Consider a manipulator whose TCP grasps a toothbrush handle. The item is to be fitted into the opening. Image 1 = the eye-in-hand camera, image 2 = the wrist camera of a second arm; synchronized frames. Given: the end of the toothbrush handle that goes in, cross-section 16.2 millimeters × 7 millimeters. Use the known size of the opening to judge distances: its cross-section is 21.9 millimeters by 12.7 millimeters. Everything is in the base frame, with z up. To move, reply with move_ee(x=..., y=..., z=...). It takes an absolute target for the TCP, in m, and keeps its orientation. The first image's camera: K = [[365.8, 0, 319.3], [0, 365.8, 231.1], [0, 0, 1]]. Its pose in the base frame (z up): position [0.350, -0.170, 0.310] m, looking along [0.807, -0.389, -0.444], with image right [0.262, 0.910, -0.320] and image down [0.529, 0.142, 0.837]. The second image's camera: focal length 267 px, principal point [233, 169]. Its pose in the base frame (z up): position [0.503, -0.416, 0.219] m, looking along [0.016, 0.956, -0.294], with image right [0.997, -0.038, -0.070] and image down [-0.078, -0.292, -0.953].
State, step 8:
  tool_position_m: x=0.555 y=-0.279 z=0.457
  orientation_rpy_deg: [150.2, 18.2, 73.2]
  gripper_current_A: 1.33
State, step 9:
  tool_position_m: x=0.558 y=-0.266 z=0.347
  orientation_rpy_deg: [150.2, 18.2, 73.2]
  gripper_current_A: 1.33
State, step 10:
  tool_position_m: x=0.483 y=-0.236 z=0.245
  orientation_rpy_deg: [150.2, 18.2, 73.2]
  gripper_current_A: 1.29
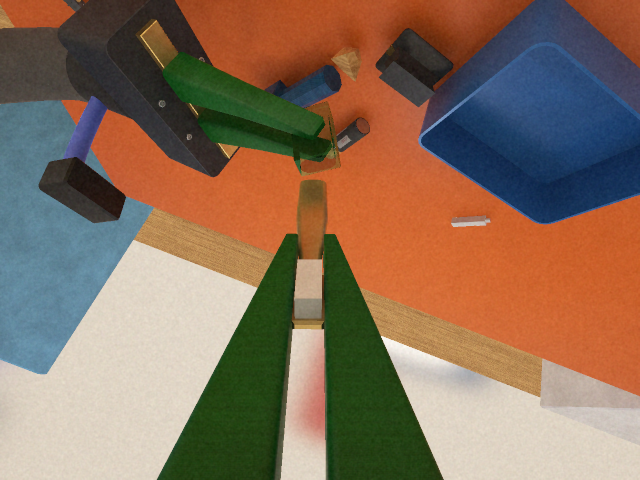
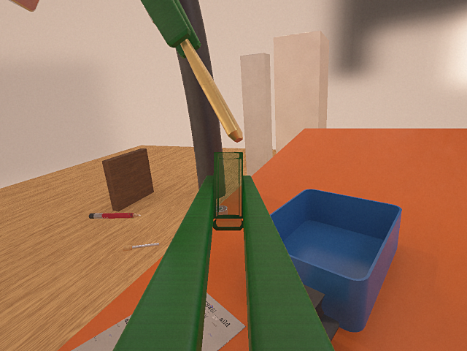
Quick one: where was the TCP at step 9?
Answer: x=0.558 y=-0.266 z=0.347
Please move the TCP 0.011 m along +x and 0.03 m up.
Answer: move_ee(x=0.494, y=-0.236, z=0.275)
